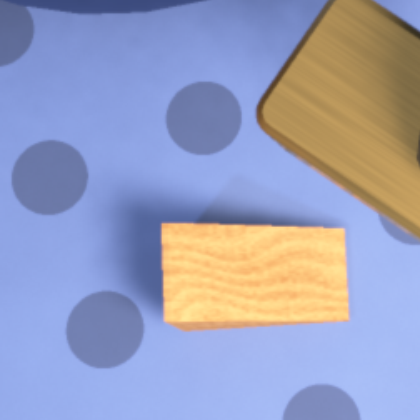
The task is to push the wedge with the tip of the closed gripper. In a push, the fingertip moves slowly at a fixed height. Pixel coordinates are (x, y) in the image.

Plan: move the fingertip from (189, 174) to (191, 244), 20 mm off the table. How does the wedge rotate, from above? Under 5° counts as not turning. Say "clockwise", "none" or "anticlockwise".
anticlockwise
